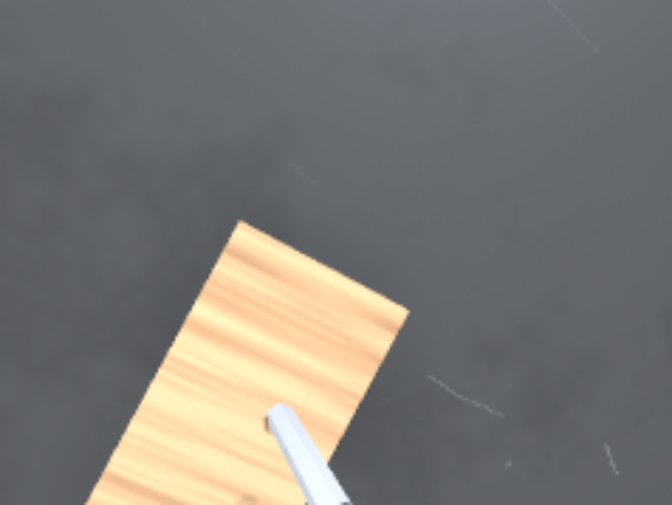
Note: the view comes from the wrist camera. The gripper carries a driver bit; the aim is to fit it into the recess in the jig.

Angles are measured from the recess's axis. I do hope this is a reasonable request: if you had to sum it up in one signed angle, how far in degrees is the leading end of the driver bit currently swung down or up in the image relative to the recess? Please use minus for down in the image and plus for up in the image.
+6°
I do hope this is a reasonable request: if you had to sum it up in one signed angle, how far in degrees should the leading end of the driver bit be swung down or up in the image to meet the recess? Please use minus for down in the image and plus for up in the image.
-6°
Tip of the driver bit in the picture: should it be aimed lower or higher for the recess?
lower
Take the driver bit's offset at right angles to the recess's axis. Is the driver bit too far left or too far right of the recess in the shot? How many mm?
Right, 1.0 mm
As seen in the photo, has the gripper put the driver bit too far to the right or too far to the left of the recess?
It has put it too far to the right.
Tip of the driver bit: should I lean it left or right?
Right.
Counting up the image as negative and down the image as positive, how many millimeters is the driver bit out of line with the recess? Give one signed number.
-6.8 mm
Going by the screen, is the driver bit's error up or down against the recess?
The error is up on the screen.
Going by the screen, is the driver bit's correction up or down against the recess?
The correction is down on the screen.
